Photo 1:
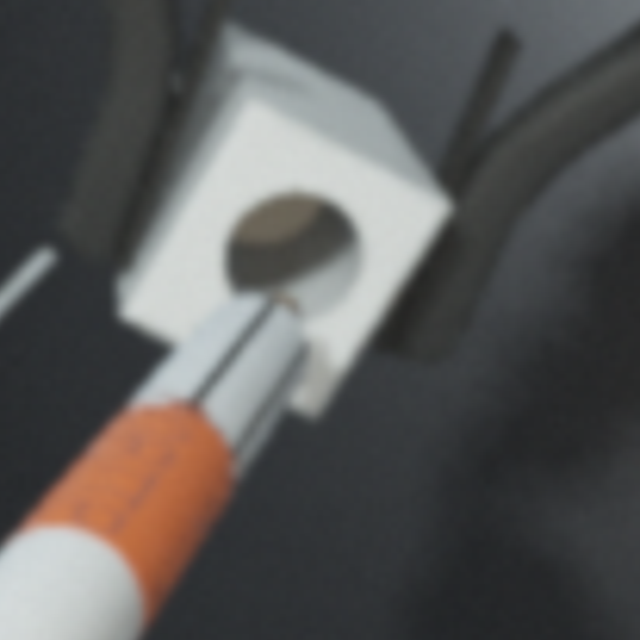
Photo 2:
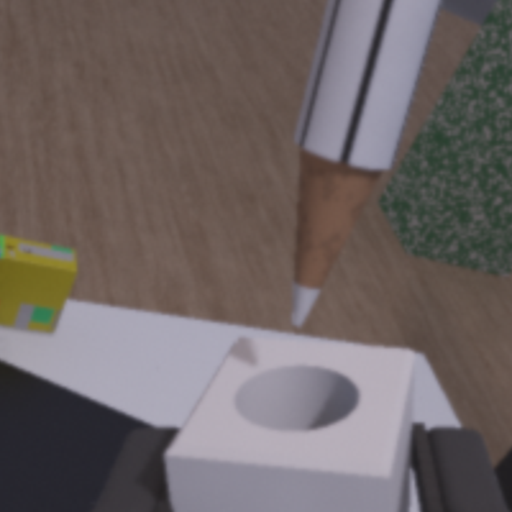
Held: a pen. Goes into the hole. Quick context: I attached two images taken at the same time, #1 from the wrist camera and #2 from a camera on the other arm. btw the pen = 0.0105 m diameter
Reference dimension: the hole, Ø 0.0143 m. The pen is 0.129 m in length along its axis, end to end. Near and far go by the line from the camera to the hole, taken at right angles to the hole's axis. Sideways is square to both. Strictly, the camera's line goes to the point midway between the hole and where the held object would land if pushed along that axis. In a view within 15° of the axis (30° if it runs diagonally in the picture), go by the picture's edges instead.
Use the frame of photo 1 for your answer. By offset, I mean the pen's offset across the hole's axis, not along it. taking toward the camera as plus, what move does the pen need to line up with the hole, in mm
+1.3 mm

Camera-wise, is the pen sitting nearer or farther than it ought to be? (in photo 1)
farther

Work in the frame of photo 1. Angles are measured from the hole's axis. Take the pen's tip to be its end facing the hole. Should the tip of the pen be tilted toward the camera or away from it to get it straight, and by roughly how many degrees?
Toward the camera, 7°

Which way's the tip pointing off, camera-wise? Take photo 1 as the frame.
Away from the camera.
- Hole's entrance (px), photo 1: (292, 259)
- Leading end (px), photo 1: (293, 297)
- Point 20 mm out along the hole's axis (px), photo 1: (314, 315)
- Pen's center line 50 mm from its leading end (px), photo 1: (172, 457)
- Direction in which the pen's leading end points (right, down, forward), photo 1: [0.38, -0.33, 0.86]
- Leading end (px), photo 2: (296, 323)
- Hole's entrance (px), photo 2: (297, 396)
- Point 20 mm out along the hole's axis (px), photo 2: (290, 230)
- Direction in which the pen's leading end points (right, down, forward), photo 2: [-0.26, 0.89, 0.38]
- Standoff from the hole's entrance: 0.83 cm
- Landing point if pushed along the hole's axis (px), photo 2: (299, 387)
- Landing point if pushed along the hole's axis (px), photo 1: (284, 275)
